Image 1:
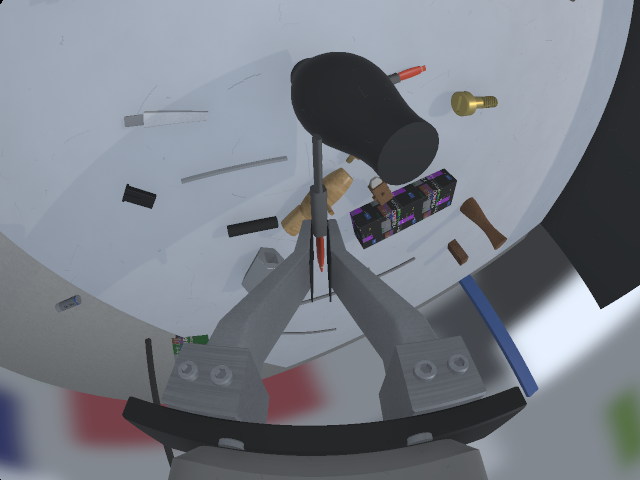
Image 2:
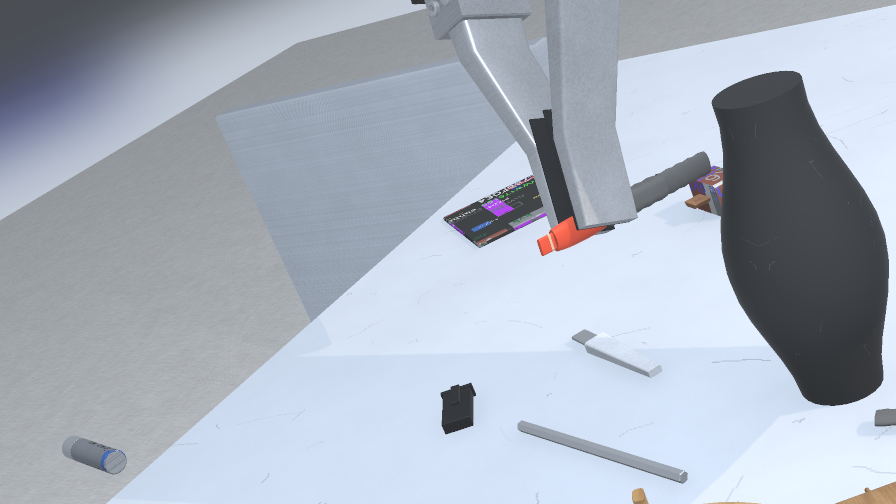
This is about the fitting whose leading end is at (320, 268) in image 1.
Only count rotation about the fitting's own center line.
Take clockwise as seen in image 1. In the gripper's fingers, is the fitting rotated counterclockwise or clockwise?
counterclockwise

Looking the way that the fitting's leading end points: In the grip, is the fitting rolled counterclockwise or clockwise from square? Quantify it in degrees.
15° counterclockwise

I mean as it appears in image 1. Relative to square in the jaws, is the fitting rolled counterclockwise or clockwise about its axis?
counterclockwise
